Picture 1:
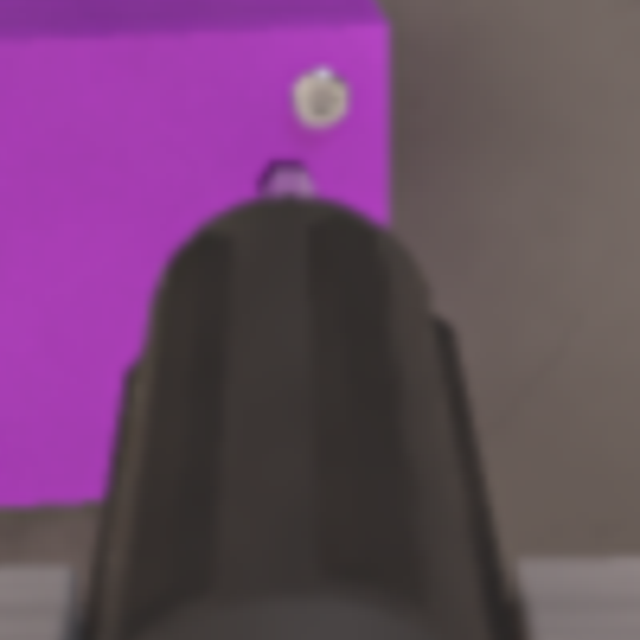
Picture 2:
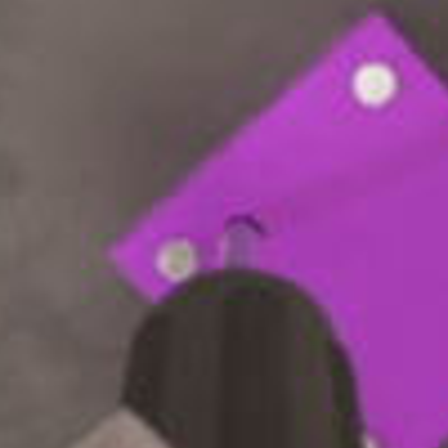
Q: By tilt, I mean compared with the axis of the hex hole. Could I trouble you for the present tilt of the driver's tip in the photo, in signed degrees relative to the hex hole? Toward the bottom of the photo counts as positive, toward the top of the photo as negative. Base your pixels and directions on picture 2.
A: -9°
